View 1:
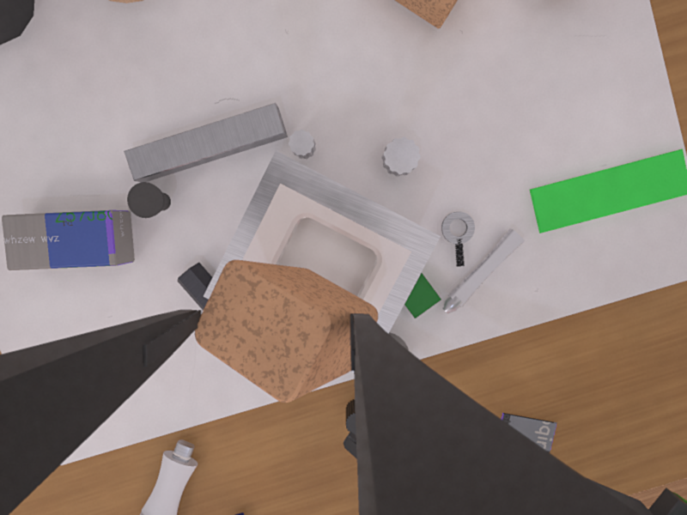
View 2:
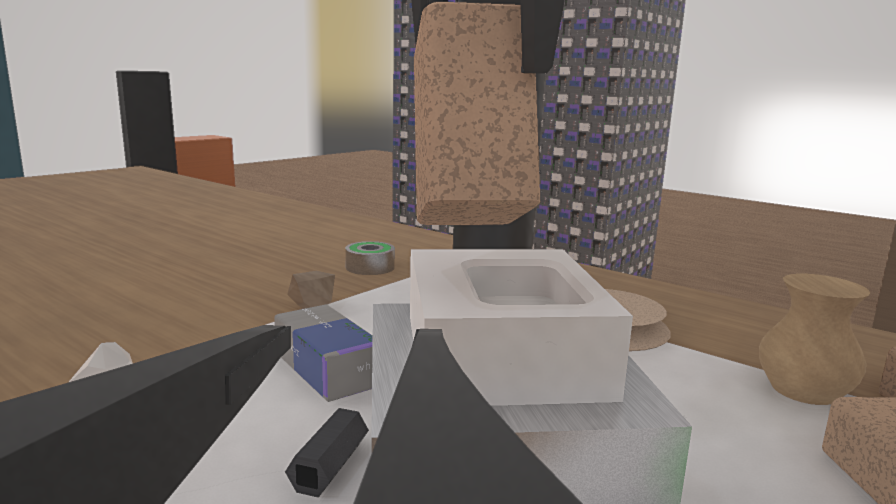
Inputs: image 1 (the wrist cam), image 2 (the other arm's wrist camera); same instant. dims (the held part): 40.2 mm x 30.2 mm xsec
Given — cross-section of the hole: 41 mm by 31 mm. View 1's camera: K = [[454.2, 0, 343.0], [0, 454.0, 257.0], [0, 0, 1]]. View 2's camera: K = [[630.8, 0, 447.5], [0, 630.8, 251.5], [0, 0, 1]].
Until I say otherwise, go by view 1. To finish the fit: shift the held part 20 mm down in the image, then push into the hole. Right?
No. That move goes the wrong way. Swing the held part's back end 19° right and 9° down in the image, pivoting on its leading end. Shift the held part 20 mm up in the image. Then guide it straight in.

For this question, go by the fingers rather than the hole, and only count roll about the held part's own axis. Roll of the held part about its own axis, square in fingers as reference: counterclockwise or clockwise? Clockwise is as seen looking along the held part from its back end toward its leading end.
Clockwise
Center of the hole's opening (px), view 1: x=325, y=264
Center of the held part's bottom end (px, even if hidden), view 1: x=324, y=319
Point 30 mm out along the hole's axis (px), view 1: x=322, y=272
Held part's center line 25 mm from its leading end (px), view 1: x=298, y=323
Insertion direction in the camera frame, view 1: [0.01, -0.09, 1.00]
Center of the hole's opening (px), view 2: x=522, y=279
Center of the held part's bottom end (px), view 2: x=473, y=215
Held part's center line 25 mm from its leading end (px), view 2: x=471, y=129
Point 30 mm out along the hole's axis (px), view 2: x=528, y=184
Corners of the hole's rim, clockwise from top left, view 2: x=464, y=260, x=553, y=260, x=591, y=301, x=484, y=302
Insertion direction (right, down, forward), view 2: [-0.03, 0.96, 0.27]
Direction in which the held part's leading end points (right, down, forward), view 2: [0.02, 1.00, -0.09]
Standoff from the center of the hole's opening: 22 mm
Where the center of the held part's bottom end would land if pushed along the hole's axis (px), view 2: x=470, y=289
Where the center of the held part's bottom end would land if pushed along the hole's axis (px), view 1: x=326, y=308
